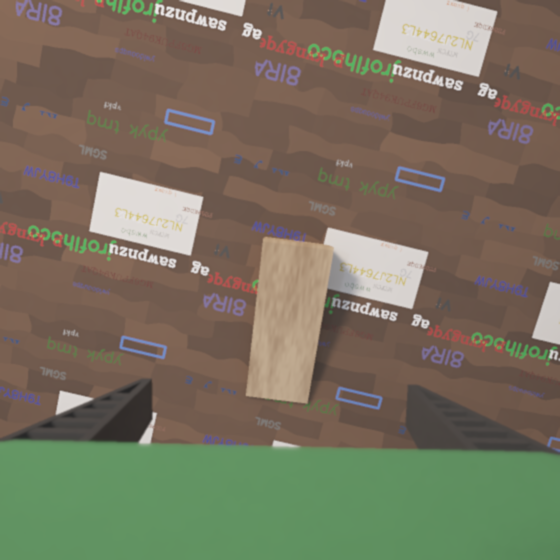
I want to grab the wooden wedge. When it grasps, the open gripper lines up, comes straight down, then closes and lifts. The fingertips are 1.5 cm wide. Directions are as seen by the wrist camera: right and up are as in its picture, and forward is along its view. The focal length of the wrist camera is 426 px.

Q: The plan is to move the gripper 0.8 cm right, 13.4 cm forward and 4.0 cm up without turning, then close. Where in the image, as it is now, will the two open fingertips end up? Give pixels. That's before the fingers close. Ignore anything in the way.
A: (224, 283) and (359, 286)

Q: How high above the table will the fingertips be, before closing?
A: 1.2 cm

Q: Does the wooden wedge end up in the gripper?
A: Yes.

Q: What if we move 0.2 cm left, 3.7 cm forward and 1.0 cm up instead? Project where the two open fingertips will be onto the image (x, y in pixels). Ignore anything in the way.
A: (172, 354) and (377, 359)

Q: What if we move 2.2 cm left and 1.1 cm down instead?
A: (90, 429) and (344, 435)

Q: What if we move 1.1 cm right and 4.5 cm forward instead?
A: (206, 372) and (402, 376)

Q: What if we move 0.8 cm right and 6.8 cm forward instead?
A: (208, 362) and (383, 366)
